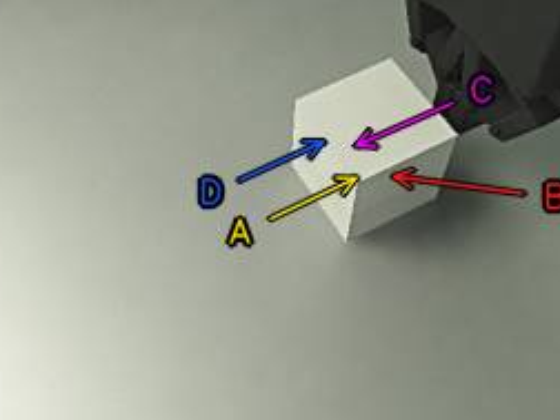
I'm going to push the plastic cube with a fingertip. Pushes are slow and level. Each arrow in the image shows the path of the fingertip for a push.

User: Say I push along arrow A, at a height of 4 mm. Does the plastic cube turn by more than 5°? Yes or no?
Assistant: No
